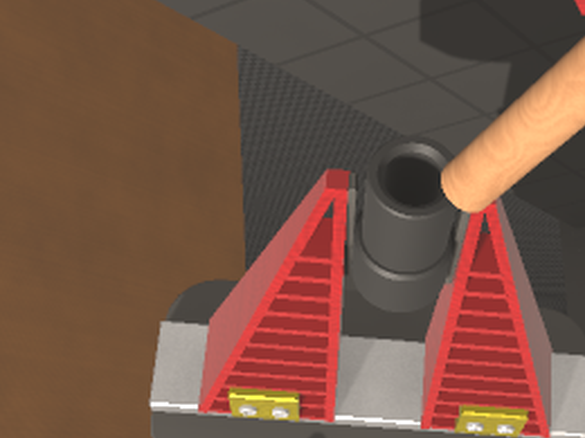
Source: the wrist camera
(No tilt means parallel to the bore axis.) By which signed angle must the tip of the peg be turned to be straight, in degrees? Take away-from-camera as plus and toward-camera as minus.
+6°
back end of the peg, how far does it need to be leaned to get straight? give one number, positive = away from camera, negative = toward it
-6°
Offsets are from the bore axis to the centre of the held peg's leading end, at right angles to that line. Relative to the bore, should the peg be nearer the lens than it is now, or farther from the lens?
Farther
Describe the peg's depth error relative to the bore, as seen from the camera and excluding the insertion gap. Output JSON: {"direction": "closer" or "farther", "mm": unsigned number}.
{"direction": "closer", "mm": 2.4}
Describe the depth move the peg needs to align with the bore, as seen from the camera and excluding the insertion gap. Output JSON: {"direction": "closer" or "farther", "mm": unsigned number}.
{"direction": "farther", "mm": 2.4}
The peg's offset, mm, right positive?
8.6 mm
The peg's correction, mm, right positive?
-8.6 mm
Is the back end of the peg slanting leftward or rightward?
It slants rightward.
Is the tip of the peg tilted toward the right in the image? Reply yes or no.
no
